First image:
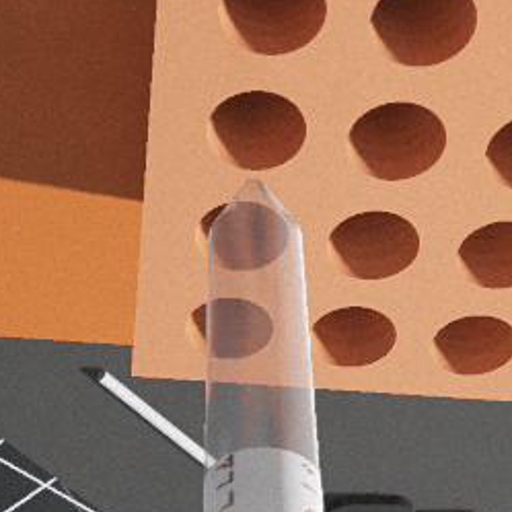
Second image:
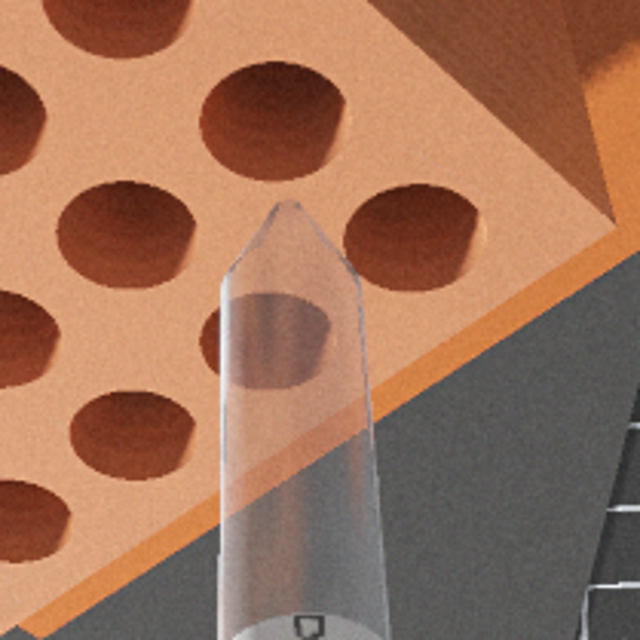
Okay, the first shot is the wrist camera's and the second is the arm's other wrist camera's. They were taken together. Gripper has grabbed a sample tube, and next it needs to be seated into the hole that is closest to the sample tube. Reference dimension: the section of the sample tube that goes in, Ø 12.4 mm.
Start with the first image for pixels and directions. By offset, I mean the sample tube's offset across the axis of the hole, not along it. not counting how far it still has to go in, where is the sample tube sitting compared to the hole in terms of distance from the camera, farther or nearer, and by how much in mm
nearer, 0.8 mm

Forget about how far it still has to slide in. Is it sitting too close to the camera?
Yes

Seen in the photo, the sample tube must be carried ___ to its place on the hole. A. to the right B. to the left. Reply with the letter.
A
